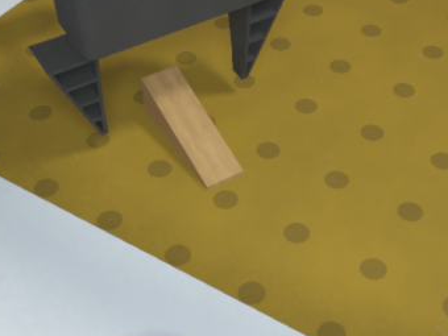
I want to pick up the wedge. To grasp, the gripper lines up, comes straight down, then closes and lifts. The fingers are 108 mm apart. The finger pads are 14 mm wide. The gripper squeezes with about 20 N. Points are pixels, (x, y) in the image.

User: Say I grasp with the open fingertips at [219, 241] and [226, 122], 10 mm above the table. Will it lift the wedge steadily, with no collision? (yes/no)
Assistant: no
